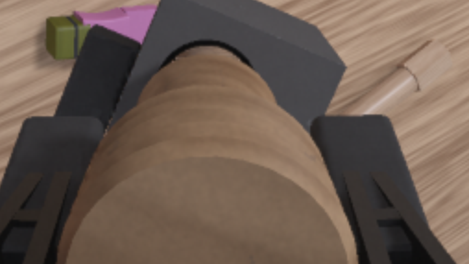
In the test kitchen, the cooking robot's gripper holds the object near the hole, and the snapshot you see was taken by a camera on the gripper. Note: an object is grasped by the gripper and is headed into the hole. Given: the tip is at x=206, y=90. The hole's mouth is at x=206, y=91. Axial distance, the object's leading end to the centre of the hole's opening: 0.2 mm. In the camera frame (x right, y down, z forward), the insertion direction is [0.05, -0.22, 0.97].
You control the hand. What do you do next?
It's lined up and straight, so push it straight in.
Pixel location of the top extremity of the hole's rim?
x=206, y=39
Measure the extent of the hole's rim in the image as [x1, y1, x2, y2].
[154, 39, 258, 141]
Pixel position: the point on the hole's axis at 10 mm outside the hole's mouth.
x=206, y=106
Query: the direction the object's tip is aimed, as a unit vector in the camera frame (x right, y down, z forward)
[0.05, -0.22, 0.97]
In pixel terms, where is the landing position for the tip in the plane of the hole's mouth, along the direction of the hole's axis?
x=206, y=90
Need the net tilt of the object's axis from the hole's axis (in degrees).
0°
